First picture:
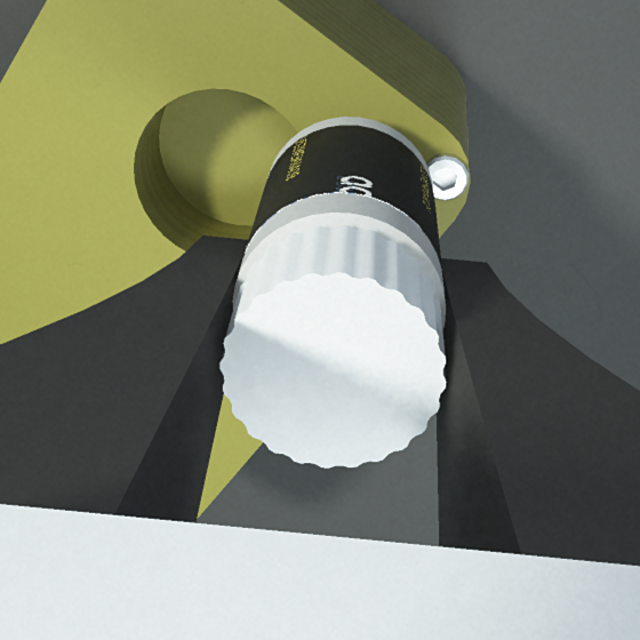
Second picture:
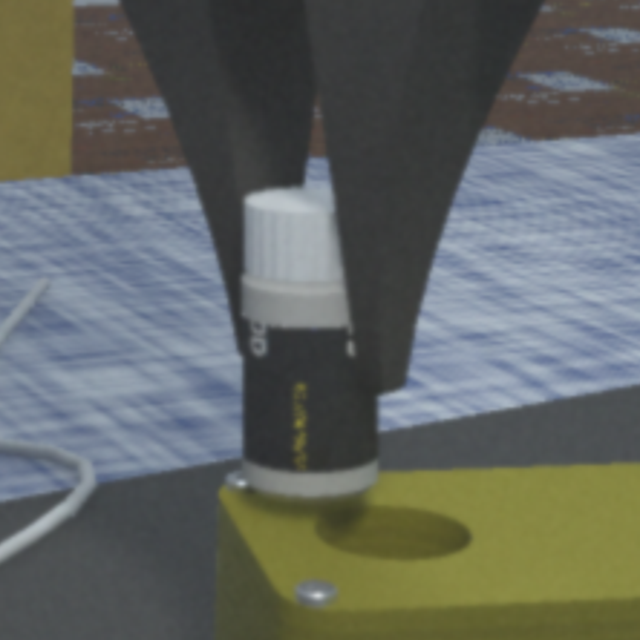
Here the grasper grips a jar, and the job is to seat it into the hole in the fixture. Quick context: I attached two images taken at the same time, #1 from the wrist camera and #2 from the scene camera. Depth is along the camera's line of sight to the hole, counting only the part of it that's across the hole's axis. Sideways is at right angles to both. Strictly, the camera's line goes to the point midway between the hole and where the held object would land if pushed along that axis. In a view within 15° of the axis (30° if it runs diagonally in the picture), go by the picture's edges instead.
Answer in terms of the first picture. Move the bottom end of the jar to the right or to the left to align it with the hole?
left

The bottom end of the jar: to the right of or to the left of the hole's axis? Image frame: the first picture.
right

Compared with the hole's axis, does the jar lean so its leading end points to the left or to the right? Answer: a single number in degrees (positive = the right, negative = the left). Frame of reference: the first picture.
-2.8

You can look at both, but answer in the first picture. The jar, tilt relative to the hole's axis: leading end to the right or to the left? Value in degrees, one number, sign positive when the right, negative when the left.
-2.8
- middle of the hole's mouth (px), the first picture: [223, 179]
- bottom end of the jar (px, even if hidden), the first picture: [350, 194]
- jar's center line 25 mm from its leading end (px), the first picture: [343, 265]
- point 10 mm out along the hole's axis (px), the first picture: [209, 203]
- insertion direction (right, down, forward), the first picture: [0.10, -0.47, 0.88]
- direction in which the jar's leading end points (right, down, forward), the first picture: [0.05, -0.47, 0.88]
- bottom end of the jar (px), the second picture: [310, 486]
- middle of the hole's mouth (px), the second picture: [393, 532]
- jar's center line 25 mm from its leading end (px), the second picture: [310, 349]
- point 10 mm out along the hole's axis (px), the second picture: [395, 476]
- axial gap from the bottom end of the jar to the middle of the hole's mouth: 3 mm
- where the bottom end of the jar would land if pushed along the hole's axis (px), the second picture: [309, 503]
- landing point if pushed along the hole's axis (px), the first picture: [351, 186]

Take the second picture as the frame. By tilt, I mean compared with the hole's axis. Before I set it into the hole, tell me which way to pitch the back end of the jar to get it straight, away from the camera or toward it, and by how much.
Toward the camera by 2.0°
